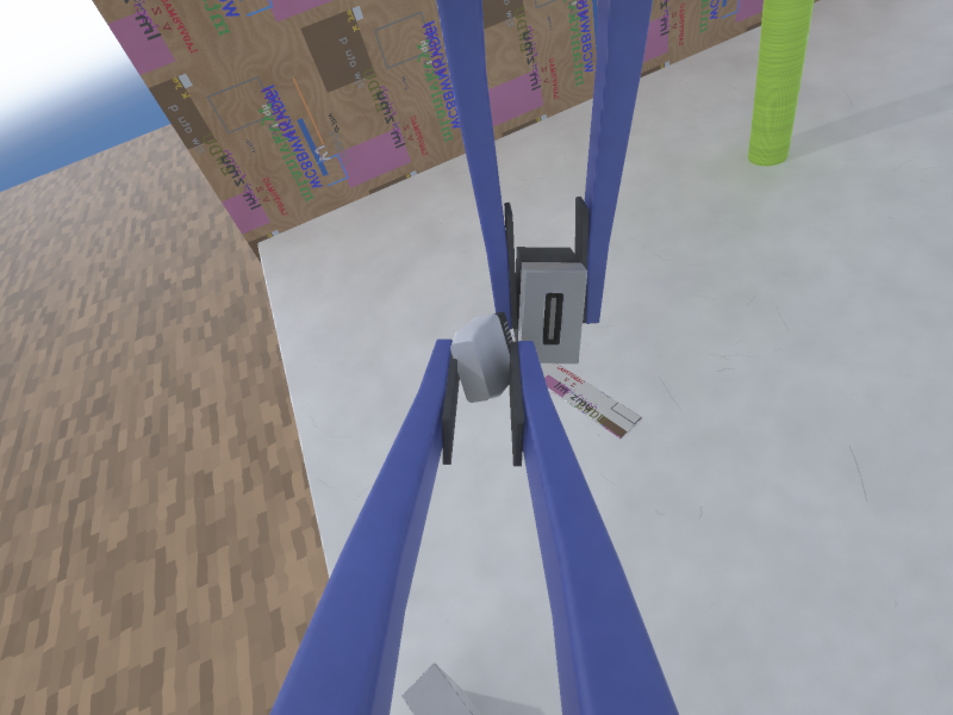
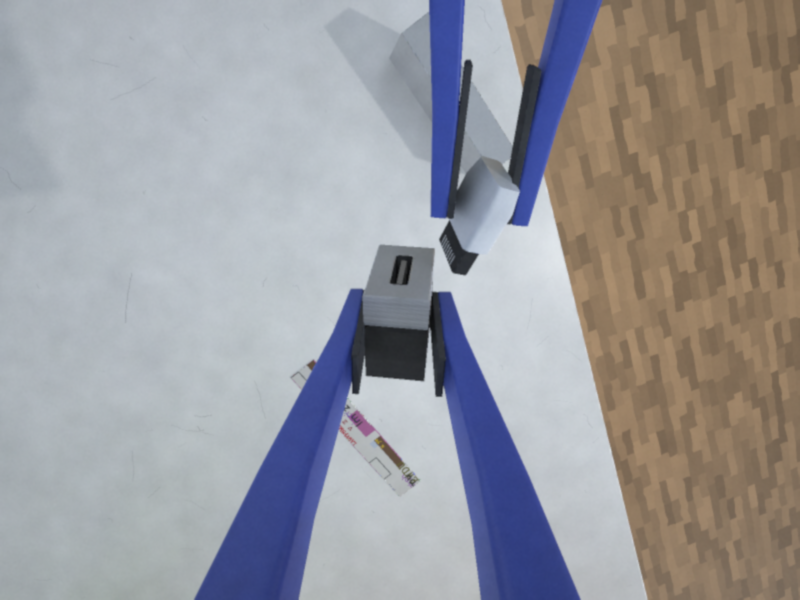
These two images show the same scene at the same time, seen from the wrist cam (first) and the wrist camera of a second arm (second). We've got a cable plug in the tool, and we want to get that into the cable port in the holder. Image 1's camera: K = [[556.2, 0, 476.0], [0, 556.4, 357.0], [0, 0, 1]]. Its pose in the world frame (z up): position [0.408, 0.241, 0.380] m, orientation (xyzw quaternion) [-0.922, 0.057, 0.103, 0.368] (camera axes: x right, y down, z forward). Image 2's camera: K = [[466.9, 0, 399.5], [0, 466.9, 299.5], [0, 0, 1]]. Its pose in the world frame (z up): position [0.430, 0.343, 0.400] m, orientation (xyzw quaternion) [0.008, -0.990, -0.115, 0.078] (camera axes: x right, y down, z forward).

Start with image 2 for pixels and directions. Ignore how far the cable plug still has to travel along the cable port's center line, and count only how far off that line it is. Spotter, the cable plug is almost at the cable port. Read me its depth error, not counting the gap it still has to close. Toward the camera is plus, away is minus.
-5 mm
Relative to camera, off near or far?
Far
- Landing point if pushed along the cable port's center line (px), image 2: (451, 263)
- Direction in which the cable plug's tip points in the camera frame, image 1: [0.34, -0.33, 0.88]
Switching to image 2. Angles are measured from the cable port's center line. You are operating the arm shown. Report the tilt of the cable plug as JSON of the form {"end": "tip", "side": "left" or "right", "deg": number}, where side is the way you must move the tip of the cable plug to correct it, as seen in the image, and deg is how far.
{"end": "tip", "side": "right", "deg": 21}
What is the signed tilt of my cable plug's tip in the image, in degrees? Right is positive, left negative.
-21°
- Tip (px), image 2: (451, 257)
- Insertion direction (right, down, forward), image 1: [-0.01, -0.41, 0.91]
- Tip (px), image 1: (504, 338)
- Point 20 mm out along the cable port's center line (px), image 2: (403, 207)
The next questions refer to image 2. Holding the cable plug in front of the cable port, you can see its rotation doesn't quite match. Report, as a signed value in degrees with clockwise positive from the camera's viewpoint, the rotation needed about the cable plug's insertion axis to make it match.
+19 degrees
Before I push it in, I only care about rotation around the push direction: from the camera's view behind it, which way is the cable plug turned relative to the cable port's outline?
Counterclockwise
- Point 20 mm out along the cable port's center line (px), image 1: (563, 345)
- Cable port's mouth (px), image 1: (552, 319)
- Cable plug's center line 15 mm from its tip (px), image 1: (488, 354)
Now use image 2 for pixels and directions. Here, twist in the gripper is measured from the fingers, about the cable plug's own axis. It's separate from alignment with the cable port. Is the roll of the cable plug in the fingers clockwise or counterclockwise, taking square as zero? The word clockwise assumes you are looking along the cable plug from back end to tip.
Counterclockwise
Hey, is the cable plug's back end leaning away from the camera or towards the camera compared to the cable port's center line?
Towards
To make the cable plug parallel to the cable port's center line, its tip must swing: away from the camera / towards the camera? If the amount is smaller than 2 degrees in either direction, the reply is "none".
Towards
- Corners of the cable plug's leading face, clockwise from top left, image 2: (437, 238), (452, 241), (466, 276), (451, 273)
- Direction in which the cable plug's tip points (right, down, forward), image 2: [-0.36, 0.70, 0.61]
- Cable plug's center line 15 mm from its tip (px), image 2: (474, 217)
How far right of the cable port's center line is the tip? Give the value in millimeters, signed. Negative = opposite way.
+15
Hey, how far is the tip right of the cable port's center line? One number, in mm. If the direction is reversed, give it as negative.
+15
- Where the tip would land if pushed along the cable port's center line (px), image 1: (503, 335)
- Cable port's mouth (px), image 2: (401, 269)
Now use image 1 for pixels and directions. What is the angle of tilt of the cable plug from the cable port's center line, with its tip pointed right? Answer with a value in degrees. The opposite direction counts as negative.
+19
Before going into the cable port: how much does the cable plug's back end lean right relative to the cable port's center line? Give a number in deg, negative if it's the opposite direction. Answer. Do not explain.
-19
